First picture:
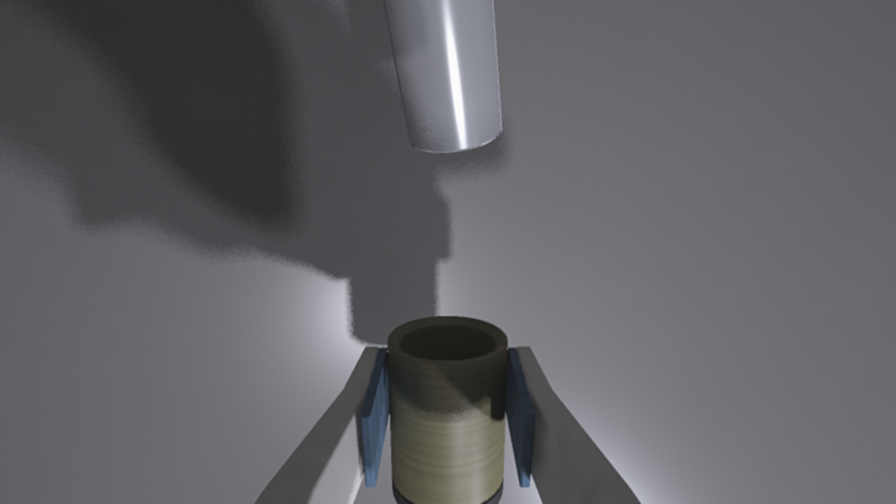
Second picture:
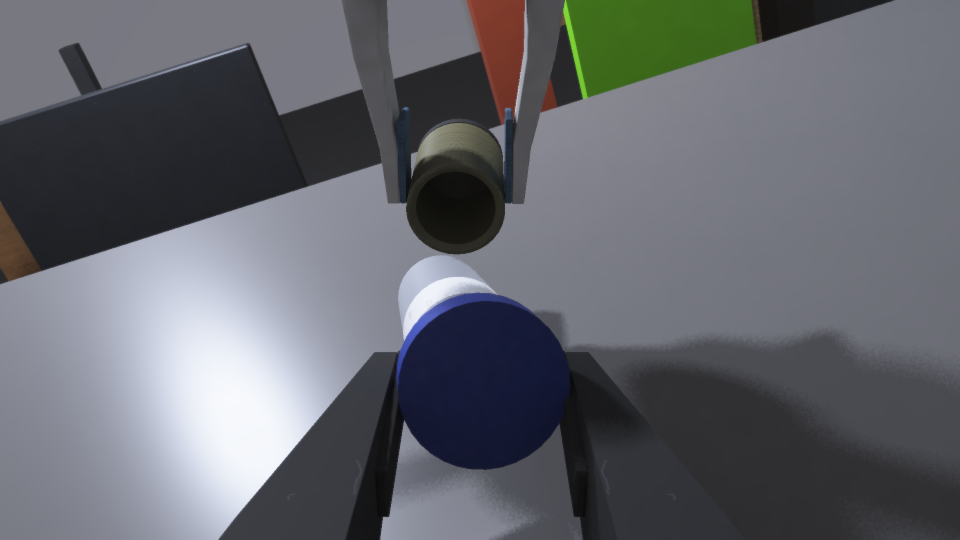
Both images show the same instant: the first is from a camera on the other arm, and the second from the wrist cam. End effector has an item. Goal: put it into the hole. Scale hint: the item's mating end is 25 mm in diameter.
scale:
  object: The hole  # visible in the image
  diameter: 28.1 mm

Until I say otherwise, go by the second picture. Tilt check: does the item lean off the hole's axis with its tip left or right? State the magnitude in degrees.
left, 6°
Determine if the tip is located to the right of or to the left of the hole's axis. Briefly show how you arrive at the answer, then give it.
Tip at (441, 297), hole at (455, 211)
Gap along the axis ≈ 56.1 mm
Pushed straight in, it lands at (449, 215)
Its miss has a component of 5.6 px left
Scale that way ≈ 2.85 px/mm
Offset = 5.6 / 2.85 = 2.0 mm
Answer: left
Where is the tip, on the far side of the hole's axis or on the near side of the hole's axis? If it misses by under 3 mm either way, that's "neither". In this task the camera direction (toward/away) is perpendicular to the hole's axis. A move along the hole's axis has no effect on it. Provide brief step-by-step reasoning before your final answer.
The second picture: tip at (441, 297), hole at (455, 211)
The first picture: tip at (455, 136), hole at (447, 336)
Let g be the gap along the axis, d the offset away from the second picture's camera, and s the offset to the right in the second picture
s ≈ -2.0 mm
In the second picture it looks 25.3 mm out along the axis: 0.42 g + 0.91 d + 0.01 s = 25.3
In the first picture it looks 52.4 mm out along the axis: 0.92 g + 0.38 d + 0.04 s = 52.4
Solving: g = 56.3 mm, d = 1.8 mm
Answer: neither
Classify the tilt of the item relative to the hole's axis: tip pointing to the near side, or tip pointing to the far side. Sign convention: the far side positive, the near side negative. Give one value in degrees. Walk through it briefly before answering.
Tip at (441, 297)
50 mm back along its center line: (458, 332)
If it were straight, that would be at (429, 406)
The difference has a component of 66.1 px to the near side
At about 3.5 px/mm, that's 66.1 / 3.5 = 18.9 mm
Its rear end leans asin(18.9 / 50) = 22° that way, so its tip points to the far side
Answer: 22
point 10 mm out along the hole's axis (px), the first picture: (447, 303)
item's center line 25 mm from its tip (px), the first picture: (442, 34)
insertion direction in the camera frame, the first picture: [0.00, 0.98, 0.21]
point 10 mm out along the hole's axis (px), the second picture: (454, 223)
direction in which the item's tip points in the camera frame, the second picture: [-0.13, -0.13, 0.98]
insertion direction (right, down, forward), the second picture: [0.01, -0.48, 0.87]
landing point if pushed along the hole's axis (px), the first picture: (454, 333)
